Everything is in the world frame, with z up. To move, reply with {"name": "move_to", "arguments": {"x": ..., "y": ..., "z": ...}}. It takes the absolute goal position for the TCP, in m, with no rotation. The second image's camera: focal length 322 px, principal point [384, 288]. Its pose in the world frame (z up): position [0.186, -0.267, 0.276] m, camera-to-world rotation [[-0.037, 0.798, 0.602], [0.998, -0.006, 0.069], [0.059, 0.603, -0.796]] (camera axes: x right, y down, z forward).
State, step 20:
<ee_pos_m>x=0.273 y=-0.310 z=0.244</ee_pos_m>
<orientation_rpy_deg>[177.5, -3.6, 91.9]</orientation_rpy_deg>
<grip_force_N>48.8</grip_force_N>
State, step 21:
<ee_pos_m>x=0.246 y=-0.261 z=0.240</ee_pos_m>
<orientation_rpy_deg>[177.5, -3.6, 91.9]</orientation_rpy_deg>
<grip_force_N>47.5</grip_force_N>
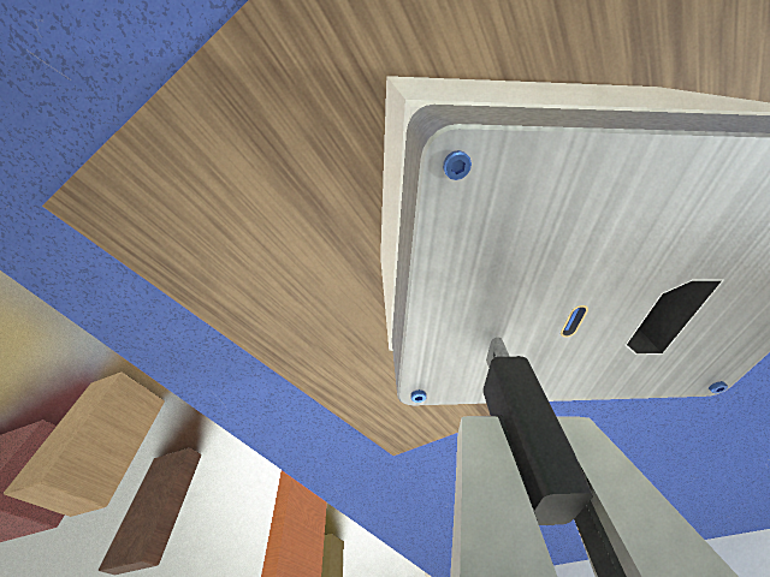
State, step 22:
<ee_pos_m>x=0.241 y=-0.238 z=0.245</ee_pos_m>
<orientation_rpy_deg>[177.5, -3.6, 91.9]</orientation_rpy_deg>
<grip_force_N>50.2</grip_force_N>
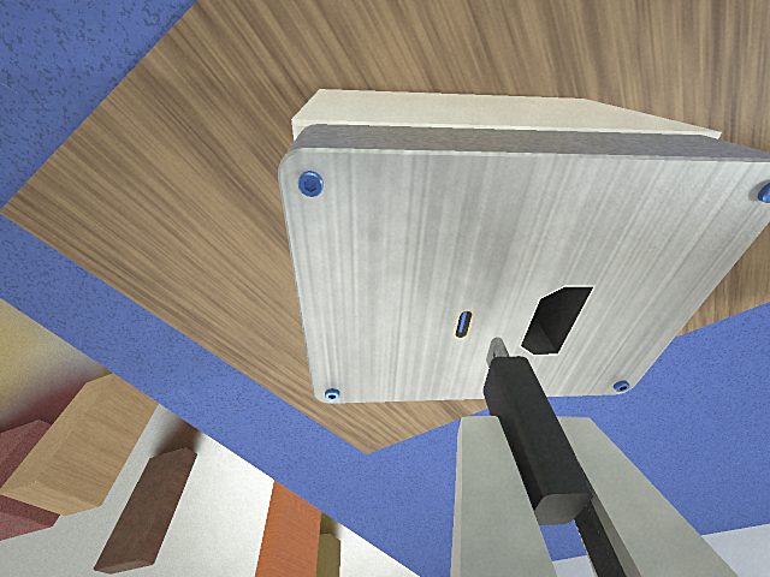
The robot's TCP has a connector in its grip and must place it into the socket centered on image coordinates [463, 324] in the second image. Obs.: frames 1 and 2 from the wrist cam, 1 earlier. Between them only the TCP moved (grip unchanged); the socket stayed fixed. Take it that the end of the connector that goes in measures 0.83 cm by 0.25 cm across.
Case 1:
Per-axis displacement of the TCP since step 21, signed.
x=-0.005 y=0.023 z=0.005
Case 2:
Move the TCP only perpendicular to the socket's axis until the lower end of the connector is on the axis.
{"name": "move_to", "arguments": {"x": 0.239, "y": -0.244, "z": 0.245}}
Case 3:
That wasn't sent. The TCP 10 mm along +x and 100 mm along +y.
{"name": "move_to", "arguments": {"x": 0.251, "y": -0.138, "z": 0.245}}
